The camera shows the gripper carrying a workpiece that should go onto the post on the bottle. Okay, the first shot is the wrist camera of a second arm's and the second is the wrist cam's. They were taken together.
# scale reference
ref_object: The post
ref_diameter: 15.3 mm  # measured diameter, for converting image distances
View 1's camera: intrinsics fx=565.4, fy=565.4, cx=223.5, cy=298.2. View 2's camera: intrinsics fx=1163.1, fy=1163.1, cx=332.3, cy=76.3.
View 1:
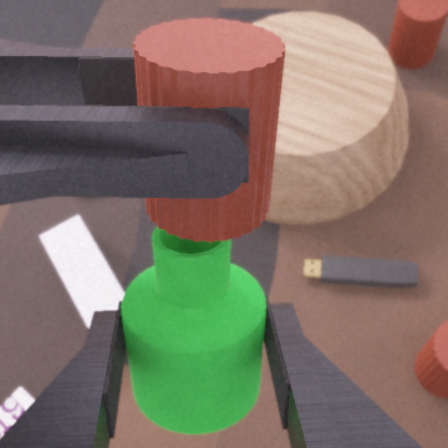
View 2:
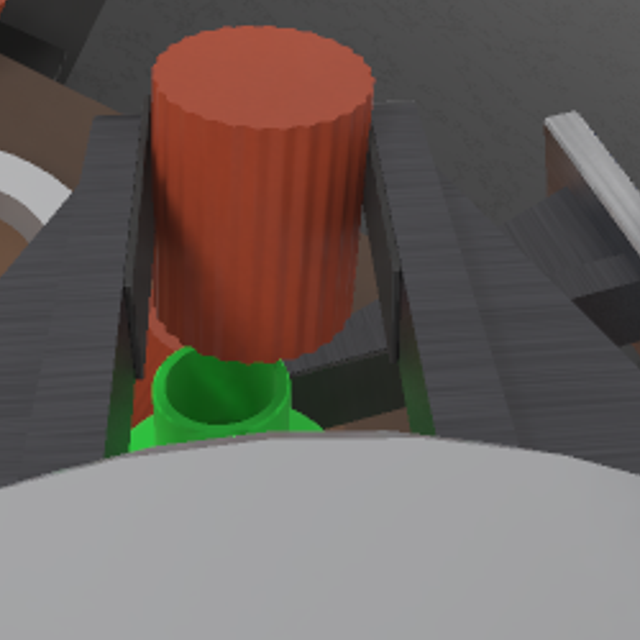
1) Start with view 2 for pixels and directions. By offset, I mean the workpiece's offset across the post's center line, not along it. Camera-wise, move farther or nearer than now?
Nearer
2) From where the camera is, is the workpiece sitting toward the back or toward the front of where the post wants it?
back
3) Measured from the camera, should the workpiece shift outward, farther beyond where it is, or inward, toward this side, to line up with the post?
Inward
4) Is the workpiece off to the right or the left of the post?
It's off to the right.
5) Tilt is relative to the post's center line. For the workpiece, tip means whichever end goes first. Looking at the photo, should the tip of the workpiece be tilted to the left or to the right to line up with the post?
To the right.
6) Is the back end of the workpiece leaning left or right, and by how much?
Right, 2°
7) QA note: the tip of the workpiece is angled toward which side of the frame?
Left
